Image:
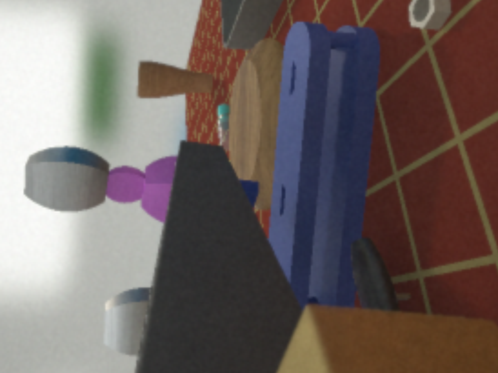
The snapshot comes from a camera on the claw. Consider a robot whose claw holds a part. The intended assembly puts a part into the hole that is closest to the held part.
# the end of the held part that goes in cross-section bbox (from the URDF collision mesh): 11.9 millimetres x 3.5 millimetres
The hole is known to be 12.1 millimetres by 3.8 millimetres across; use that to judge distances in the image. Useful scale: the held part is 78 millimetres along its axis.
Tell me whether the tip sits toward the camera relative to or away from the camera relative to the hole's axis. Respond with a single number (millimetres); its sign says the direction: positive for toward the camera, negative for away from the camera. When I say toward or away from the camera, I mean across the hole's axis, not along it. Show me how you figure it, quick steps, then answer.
Tip at (255, 197), hole at (282, 200)
Gap along the axis ≈ 9.6 mm
Pushed straight in, it lands at (280, 197)
Its miss has a component of 2.0 px away from the camera
Scale that way ≈ 0.94 px/mm
Offset = 2.0 / 0.94 = 2.1 mm
Answer: -2.1
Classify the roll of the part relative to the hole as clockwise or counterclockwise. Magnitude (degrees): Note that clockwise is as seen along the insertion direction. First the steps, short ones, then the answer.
Across its tip, its midline runs from (251, 209) to (259, 185)
Matched to the hole, that would run from (252, 211) to (257, 182)
So it's rolled about 21° clockwise
Answer: clockwise, 21 degrees
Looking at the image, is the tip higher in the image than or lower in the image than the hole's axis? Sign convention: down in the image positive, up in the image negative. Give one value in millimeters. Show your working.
Tip at (255, 197), hole at (282, 200)
Gap along the axis ≈ 9.6 mm
Pushed straight in, it lands at (280, 197)
Its miss has a component of 3.1 px up in the image
Scale that way ≈ 2.83 px/mm
Offset = 3.1 / 2.83 = 1.1 mm
Answer: -1.1
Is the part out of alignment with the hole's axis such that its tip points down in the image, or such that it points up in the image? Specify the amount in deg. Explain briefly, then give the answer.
Tip at (255, 197)
50 mm back along its center line: (114, 183)
If it were straight, that would be at (113, 195)
The difference has a component of 11.9 px up in the image
At about 3.02 px/mm, that's 11.9 / 3.02 = 3.9 mm
Its rear end leans asin(3.9 / 50) = 4° that way, so its tip points down in the image
Answer: down, 4 degrees
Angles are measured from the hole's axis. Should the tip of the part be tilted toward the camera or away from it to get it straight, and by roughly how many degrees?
Toward the camera, 3°
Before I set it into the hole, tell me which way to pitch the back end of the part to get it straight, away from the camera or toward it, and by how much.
Away from the camera by 3°
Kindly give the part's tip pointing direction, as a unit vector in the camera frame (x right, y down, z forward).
[0.97, 0.13, 0.22]
